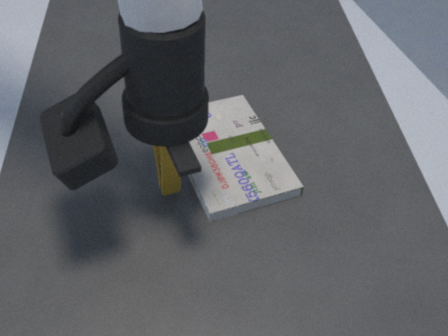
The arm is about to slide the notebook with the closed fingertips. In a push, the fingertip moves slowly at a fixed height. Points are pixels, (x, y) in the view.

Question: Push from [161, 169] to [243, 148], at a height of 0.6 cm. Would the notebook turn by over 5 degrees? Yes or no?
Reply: No
